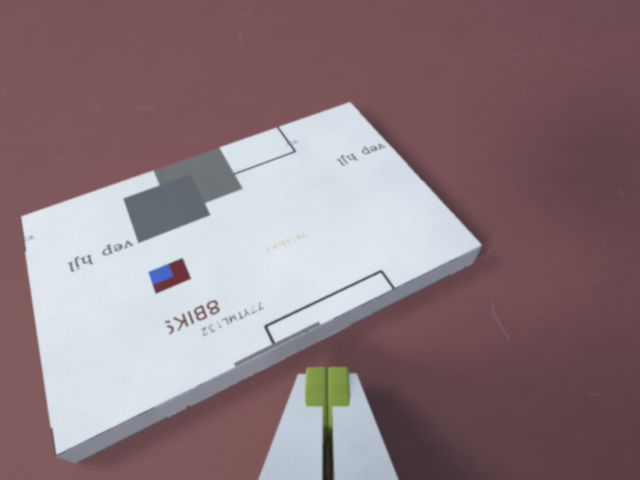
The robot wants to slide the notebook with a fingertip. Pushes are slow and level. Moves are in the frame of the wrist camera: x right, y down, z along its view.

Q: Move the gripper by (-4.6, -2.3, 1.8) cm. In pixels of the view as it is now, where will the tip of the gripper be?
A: (187, 303)

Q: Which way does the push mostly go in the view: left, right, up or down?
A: left

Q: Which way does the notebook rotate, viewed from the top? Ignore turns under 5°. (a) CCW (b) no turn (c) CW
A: c

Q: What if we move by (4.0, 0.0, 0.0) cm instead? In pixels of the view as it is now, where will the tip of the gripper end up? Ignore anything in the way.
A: (465, 391)

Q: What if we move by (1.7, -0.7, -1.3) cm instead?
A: (393, 382)
